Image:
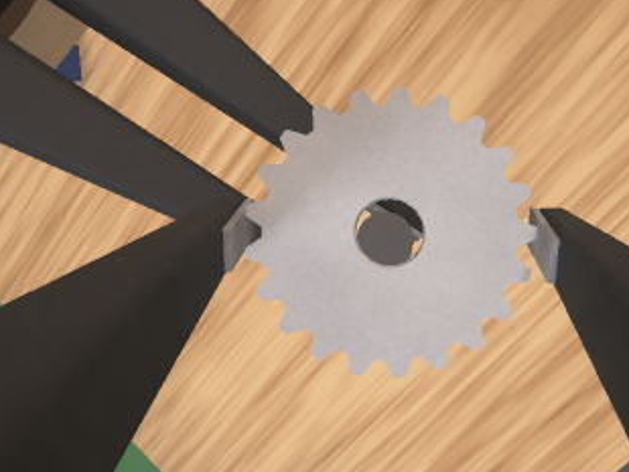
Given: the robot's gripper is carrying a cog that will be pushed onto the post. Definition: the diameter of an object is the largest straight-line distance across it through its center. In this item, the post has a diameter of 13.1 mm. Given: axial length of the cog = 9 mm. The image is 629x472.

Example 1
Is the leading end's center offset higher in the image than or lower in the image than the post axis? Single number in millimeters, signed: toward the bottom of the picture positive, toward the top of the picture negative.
1.4
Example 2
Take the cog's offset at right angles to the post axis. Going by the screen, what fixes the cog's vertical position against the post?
Bring it higher
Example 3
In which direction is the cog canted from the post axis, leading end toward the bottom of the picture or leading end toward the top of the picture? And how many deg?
Up, 11.7 degrees
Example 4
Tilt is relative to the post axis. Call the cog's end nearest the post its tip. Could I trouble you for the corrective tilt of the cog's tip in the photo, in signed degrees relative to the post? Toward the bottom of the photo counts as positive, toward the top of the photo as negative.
+11.7°
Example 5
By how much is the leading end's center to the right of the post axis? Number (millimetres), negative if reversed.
1.1
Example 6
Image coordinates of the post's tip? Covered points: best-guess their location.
(385, 239)
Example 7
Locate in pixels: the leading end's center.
(389, 232)
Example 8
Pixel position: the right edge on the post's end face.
(413, 239)
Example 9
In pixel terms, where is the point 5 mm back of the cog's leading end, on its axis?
(389, 232)
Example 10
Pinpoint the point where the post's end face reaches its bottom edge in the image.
(385, 268)
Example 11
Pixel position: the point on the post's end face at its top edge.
(384, 211)
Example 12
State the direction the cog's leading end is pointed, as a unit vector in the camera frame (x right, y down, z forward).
[0.04, 0.00, 1.00]
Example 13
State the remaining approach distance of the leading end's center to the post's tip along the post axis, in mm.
Hard to tell when looking along the axis: roughly 13 to 28 mm. A look from the side would help.
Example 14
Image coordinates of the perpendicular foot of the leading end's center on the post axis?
(384, 225)
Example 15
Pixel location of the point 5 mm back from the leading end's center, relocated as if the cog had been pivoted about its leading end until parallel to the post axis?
(389, 227)
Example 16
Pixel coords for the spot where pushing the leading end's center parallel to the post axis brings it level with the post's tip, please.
(389, 245)
